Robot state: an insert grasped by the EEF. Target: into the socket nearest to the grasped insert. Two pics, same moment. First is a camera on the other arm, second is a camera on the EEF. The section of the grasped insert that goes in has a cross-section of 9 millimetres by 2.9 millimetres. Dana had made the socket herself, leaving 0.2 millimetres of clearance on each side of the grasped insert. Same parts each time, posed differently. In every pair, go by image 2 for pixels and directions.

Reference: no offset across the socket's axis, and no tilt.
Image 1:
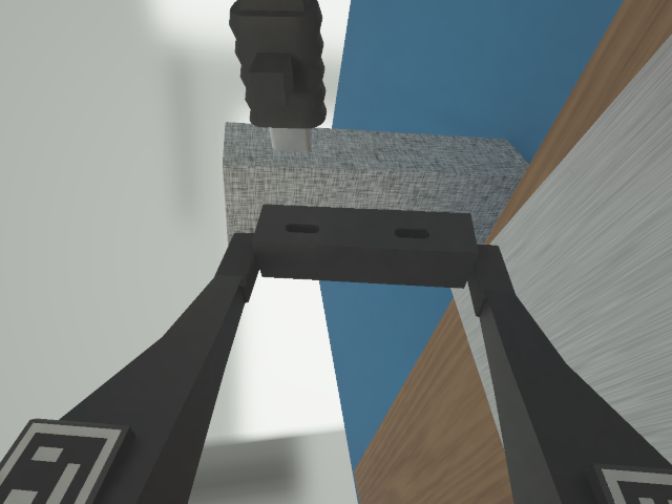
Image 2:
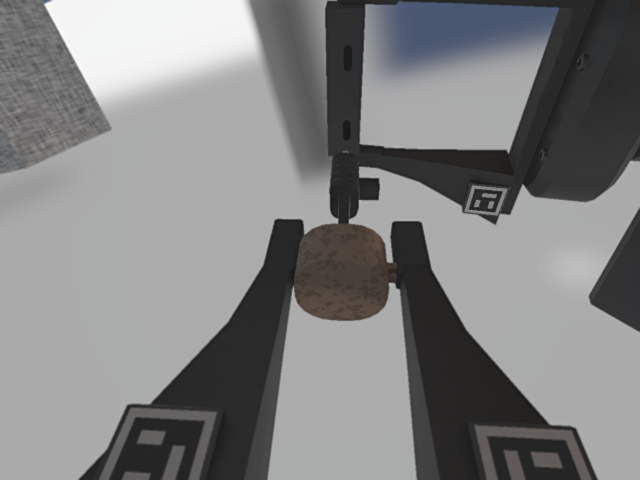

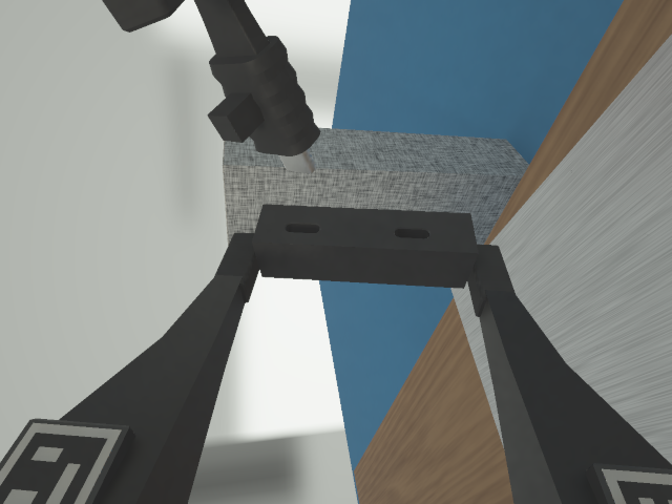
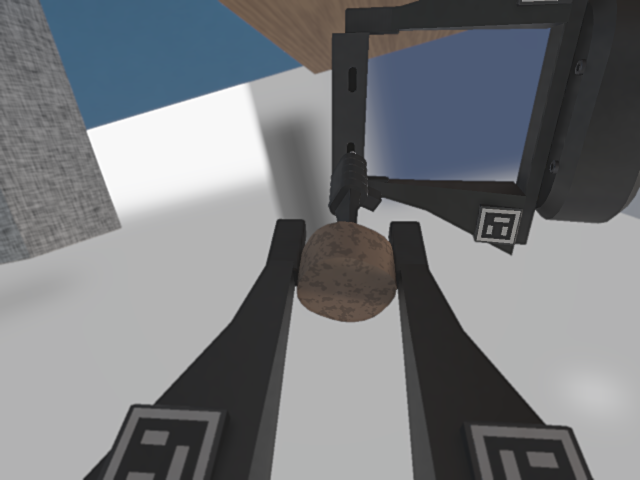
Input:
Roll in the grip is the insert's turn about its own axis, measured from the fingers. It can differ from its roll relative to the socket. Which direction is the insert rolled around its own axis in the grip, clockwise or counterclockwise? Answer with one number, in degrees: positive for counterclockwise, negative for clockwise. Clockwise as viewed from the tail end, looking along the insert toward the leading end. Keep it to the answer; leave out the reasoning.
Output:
-27.8
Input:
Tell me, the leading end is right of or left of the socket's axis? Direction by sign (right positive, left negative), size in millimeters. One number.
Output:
-0.7
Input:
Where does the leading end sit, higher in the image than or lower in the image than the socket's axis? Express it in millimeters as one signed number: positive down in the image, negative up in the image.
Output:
-1.3
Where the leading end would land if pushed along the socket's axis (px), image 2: (349, 150)
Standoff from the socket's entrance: 19.7 mm

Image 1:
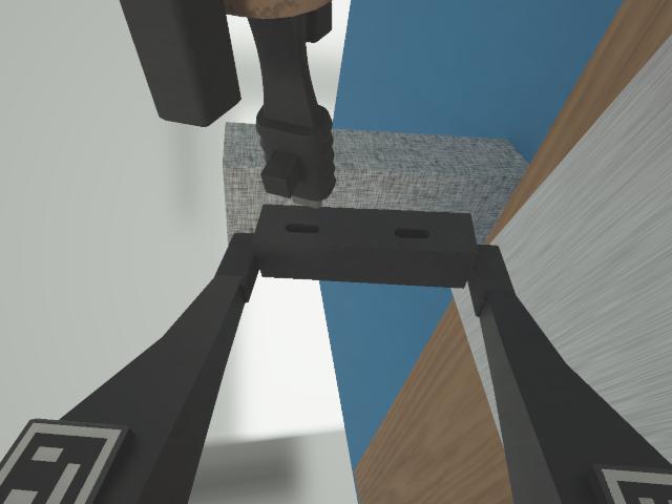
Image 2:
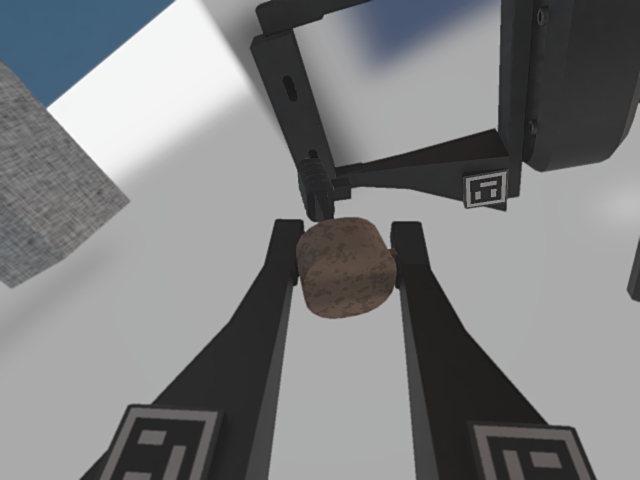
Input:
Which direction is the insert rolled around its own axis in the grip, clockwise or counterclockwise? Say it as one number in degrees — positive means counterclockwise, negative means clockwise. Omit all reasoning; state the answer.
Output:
0.5
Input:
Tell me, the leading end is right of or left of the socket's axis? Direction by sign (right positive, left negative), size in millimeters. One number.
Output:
-3.0
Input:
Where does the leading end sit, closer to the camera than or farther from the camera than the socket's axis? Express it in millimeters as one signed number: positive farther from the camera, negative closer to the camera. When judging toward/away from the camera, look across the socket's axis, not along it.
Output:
-0.5
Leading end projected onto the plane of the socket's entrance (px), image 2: (307, 158)
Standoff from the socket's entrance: 7.1 mm
